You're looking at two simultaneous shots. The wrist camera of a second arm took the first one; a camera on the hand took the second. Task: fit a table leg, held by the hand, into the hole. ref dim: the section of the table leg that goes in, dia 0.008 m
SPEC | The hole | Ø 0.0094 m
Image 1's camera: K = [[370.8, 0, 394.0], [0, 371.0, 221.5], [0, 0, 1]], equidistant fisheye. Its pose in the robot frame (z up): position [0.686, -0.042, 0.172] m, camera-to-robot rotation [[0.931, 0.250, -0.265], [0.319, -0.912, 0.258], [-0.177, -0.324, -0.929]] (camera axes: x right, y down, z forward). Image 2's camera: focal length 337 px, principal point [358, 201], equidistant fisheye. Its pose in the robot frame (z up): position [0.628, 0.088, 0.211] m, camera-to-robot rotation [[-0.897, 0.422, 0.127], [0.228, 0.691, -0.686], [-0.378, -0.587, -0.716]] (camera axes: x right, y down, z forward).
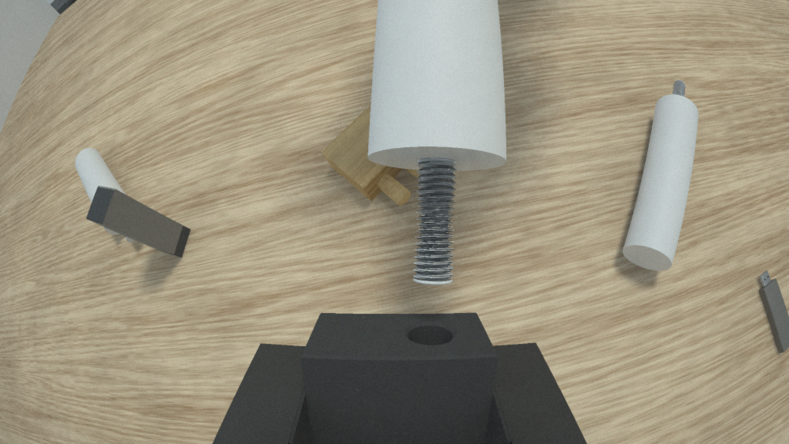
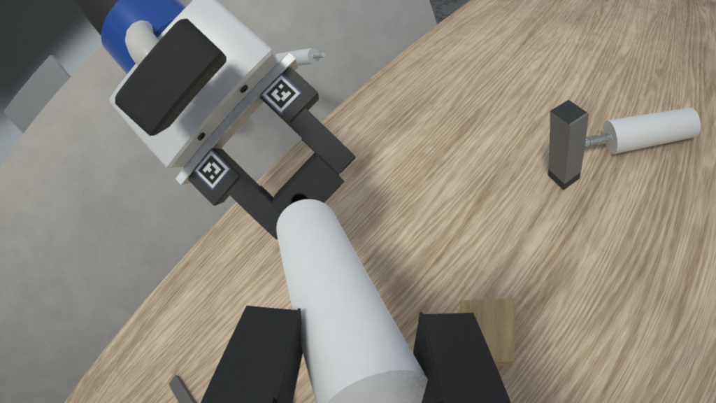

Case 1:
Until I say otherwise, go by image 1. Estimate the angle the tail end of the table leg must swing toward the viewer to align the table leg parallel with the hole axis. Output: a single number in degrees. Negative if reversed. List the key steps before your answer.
If it were straight, the table leg would be seen about 70° from end-on
It's seen about 81° from end-on
Its tail end leans 81 - 70 = 11° away from the viewer, so its tip points toward the viewer
So: 11
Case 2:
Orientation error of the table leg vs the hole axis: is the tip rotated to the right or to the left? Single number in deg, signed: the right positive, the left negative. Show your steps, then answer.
Tip at [432, 281]
50 mm back along its center line: [438, 42]
If it were straight, that would be at [434, 23]
The difference has a component of 3.4 px to the right
At about 4.98 px/mm, that's 3.4 / 4.98 = 0.7 mm
Its tail end leans asin(0.7 / 50) = 1° that way, so its tip points to the left
So: -1
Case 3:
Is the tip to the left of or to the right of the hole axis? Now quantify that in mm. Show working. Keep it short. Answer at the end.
Tip at [432, 281], hole at [430, 332]
Gap along the axis ≈ 11.2 mm
Pushed straight in, it lands at [431, 332]
Its miss has a component of 0.6 px to the right
Scale that way ≈ 4.83 px/mm
Offset = 0.6 / 4.83 = 0.1 mm
So: right, 0.1 mm
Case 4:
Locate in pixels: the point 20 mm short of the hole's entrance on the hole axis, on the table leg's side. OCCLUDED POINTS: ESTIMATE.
[433, 238]
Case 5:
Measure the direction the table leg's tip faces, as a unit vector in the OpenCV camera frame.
[-0.03, 1.00, 0.00]
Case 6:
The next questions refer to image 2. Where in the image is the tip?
[300, 207]
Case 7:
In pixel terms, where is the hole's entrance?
[299, 202]
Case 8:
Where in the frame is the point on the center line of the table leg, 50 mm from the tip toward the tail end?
[318, 258]
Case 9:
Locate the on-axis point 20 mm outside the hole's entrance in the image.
[300, 211]
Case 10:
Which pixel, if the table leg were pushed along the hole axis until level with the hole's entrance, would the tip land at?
[299, 202]
